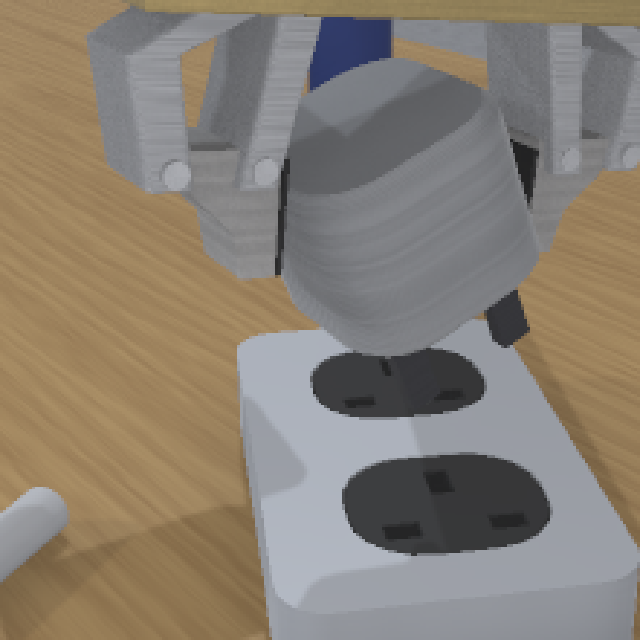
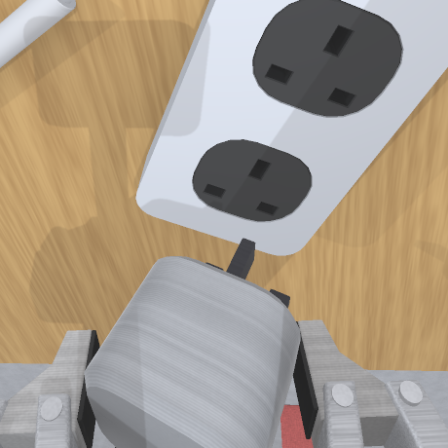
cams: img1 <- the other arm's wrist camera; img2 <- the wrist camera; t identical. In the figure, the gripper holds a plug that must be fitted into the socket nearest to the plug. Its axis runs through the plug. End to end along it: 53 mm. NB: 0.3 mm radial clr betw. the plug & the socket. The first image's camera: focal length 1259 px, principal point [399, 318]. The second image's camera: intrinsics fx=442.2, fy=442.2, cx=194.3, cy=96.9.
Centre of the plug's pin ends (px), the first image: [440, 348]
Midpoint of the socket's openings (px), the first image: [445, 500]
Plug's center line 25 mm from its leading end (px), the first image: [404, 248]
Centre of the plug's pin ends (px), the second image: [248, 263]
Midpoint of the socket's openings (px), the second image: [251, 183]
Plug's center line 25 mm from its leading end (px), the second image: [214, 337]
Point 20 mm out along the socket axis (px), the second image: [251, 225]
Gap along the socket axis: 35.4 mm
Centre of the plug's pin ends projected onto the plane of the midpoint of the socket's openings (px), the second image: [247, 182]
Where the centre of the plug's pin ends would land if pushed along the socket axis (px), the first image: [438, 500]
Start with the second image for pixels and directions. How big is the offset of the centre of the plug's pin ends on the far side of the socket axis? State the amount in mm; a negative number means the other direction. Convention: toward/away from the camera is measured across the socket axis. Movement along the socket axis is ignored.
-0.9
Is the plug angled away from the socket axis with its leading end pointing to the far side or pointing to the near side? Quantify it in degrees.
Near side, 1°
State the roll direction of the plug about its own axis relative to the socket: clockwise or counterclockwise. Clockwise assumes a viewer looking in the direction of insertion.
Counterclockwise
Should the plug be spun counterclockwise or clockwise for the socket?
Clockwise
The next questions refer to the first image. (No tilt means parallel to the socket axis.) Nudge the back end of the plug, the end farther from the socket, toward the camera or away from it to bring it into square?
Away from it
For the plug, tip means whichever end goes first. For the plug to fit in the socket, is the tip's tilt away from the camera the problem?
Yes
